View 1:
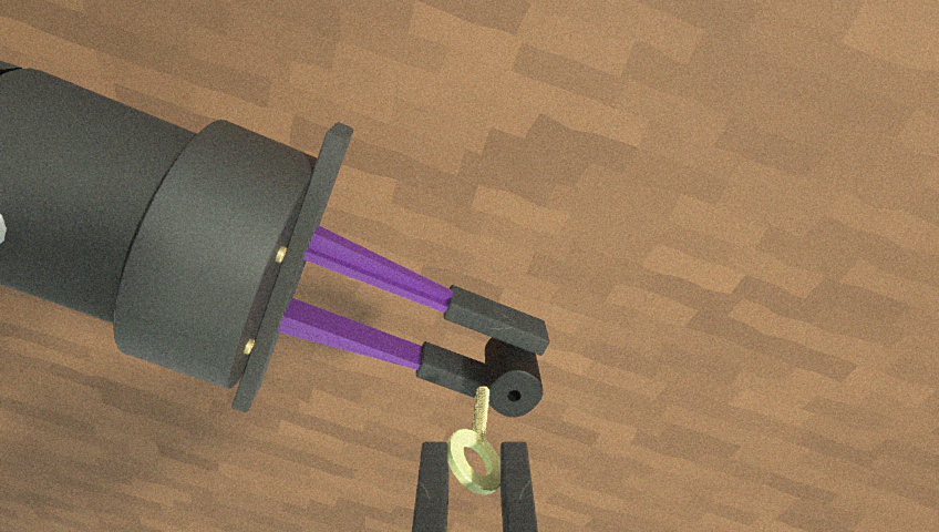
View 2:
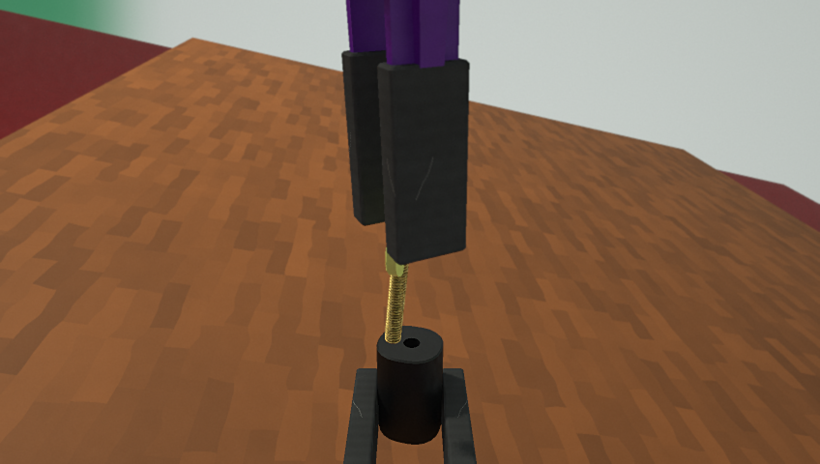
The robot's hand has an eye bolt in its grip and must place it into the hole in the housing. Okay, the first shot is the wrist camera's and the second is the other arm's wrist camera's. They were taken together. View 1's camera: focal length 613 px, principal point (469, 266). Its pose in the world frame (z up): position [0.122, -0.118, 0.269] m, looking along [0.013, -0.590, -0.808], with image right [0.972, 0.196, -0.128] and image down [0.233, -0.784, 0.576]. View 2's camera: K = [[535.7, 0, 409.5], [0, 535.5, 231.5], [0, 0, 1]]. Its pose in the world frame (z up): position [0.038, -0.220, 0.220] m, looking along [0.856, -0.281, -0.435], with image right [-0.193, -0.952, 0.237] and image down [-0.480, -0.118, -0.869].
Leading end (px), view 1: (483, 391)
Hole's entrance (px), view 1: (514, 396)
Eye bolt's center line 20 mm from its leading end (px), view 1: (477, 437)
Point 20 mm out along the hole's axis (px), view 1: (519, 436)
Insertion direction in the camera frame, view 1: [-0.01, -0.41, 0.91]
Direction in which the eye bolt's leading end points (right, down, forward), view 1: [0.09, -0.46, 0.89]
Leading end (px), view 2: (392, 338)
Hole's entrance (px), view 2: (411, 342)
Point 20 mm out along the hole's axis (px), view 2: (411, 278)
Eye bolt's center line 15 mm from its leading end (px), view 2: (397, 287)
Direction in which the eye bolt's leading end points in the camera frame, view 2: [-0.09, 0.88, 0.47]
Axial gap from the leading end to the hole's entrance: 10.9 mm
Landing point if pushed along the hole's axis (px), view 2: (393, 375)
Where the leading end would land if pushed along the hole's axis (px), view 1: (481, 370)
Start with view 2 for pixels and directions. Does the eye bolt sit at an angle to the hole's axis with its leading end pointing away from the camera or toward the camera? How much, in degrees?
Away, 4°
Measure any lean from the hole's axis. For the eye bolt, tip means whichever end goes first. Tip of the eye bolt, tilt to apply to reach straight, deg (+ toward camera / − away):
4°
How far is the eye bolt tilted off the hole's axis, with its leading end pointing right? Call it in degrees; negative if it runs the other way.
-5
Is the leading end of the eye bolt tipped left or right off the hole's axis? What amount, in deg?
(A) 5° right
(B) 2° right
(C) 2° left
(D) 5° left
D
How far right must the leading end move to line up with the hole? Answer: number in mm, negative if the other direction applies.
4.9
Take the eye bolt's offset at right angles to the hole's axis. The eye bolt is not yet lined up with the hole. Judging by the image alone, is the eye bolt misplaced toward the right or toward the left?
Toward the left
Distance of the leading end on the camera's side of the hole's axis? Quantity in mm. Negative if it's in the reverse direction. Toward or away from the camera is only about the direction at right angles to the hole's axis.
13.6
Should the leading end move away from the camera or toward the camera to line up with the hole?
Away
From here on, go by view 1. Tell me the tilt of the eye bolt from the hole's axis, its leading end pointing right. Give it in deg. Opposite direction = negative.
6
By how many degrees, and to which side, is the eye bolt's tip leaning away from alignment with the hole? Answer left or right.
6 degrees, right
